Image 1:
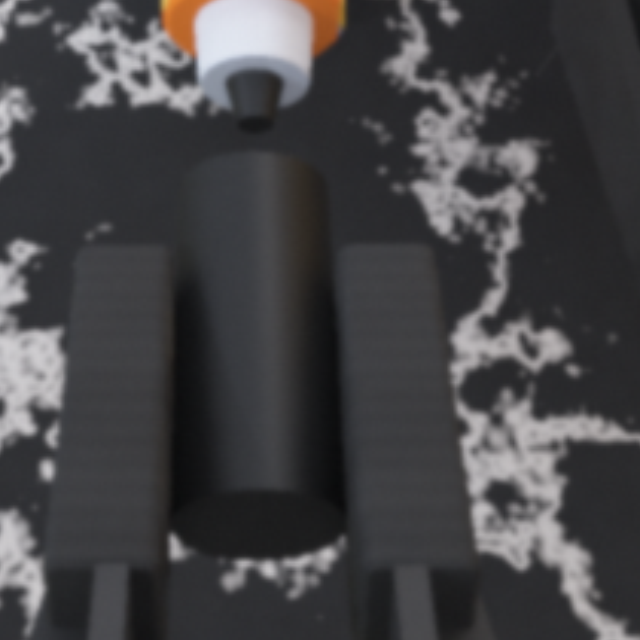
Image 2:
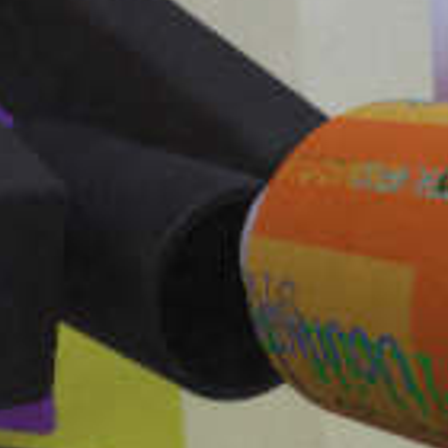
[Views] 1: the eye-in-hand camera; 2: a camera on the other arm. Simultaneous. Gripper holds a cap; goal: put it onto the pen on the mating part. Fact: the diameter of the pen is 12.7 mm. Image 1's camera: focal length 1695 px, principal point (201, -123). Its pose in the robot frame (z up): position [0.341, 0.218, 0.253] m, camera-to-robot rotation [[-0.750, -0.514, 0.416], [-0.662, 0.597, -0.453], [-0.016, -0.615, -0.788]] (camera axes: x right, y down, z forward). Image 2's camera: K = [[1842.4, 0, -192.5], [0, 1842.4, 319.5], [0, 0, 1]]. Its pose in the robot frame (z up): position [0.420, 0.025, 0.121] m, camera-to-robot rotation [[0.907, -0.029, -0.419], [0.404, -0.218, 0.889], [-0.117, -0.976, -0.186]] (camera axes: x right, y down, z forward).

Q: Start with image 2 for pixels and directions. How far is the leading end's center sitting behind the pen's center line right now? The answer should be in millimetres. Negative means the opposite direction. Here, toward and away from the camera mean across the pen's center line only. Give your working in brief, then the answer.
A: Image 2: leading end at (245, 294), pen at (278, 240)
Image 1: leading end at (252, 192), pen at (255, 124)
Let g be the gap along the axis, d the offset away from image 2's camera, and s the offset downward in image 2
s ≈ 4.1 mm
In image 2 it looks 1.4 mm out along the axis: 0.53 g - 0.85 d + 0.03 s = 1.4
In image 1 it looks 7.0 mm out along the axis: 0.87 g + 0.16 d + 0.47 s = 7.0
Solving: g = 5.5 mm, d = 1.9 mm
Final answer: 1.9

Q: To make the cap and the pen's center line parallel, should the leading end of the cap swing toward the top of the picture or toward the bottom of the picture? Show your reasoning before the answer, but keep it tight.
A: Leading end at (245, 294)
20 mm back along its center line: (115, 239)
If it were straight, that would be at (118, 261)
The difference has a component of 20.7 px toward the top of the picture
At about 12.39 px/mm, that's 20.7 / 12.39 = 1.7 mm
Its tail end leans asin(1.7 / 20) = 5° that way, so its leading end points toward the bottom of the picture
Final answer: Up

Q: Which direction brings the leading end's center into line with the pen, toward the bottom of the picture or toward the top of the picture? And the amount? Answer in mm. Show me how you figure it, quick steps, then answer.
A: Leading end at (245, 294), pen at (278, 240)
Gap along the axis ≈ 5.5 mm
Pushed straight on, it lands at (286, 304)
Its miss has a component of 61.2 px toward the bottom of the picture
Scale that way ≈ 14.82 px/mm
Offset = 61.2 / 14.82 = 4.1 mm
Final answer: Up, 4.1 mm

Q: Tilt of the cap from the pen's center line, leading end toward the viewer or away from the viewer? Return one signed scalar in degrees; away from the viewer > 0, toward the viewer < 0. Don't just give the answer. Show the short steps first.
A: Leading end at (245, 294)
20 mm back along its center line: (115, 239)
If it were straight, that would be at (118, 261)
The difference has a component of 8.1 px toward the viewer
At about 11.12 px/mm, that's 8.1 / 11.12 = 0.7 mm
Its tail end leans asin(0.7 / 20) = 2° that way, so its leading end points away from the viewer
Final answer: 2
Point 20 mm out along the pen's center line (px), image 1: (257, 306)
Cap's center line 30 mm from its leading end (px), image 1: (257, 473)
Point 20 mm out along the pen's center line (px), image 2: (141, 213)
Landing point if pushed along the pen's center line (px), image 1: (251, 145)

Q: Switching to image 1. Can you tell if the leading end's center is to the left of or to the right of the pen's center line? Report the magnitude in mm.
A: Left, 0.4 mm

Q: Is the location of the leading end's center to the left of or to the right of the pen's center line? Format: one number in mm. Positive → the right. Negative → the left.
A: -0.4
